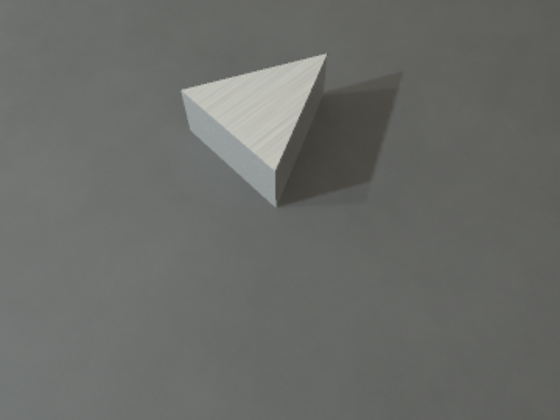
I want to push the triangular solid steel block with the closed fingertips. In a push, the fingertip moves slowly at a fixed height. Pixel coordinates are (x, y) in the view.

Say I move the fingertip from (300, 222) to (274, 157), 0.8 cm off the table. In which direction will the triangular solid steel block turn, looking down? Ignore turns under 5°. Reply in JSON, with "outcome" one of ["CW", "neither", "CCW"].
{"outcome": "CW"}
